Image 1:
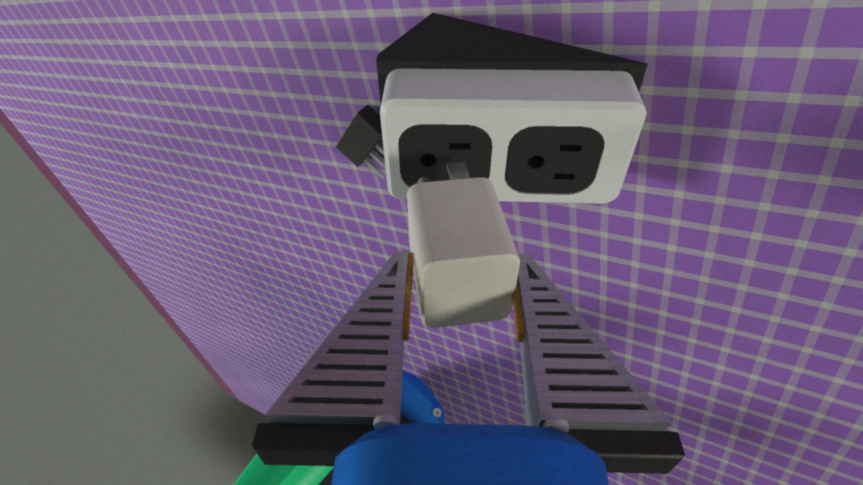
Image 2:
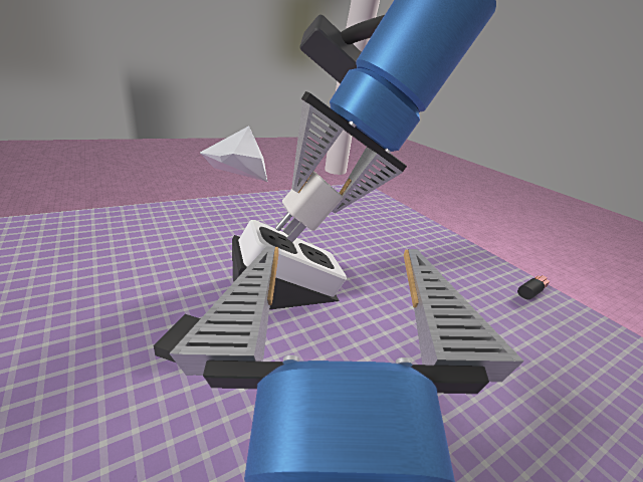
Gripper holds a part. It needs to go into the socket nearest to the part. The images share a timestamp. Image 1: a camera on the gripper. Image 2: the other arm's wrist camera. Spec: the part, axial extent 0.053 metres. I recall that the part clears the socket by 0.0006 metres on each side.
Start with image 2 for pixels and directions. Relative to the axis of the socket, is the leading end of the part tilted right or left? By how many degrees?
left, 9 deg
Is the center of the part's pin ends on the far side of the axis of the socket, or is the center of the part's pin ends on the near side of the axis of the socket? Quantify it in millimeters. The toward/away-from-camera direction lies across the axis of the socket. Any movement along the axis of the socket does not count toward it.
near side, 3 mm
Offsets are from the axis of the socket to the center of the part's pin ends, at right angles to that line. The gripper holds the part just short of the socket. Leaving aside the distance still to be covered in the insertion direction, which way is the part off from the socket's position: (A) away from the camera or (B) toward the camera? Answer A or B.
B
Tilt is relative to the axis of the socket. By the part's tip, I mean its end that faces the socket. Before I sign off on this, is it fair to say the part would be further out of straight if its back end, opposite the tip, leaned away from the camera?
Yes
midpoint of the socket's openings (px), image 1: [444, 160]
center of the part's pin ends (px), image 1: [440, 179]
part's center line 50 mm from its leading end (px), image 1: [467, 288]
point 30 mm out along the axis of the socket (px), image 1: [442, 219]
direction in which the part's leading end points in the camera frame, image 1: [-0.14, -0.70, 0.70]
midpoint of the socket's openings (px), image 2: [278, 240]
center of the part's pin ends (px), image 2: [282, 233]
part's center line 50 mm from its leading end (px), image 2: [324, 184]
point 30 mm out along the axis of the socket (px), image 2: [297, 209]
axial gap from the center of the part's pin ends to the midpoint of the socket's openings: 8 mm
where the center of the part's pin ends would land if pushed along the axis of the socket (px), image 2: [277, 241]
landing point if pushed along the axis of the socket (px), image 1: [441, 166]
